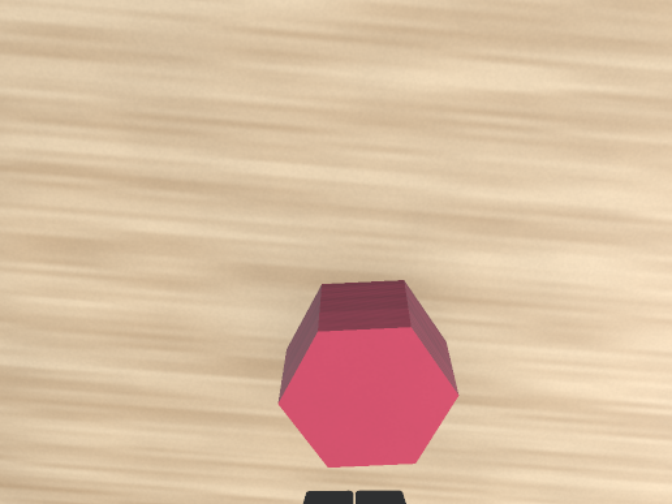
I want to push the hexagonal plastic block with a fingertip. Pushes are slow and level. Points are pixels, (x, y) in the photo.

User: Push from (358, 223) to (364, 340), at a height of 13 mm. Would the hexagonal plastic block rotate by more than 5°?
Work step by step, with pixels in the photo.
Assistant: In the photo, it goes mostly down.
The center of mass is at (367, 370).
The push's line passes through the center of mass.
Pushing down, through the center of mass, slides it with almost no turn.
Answer: No
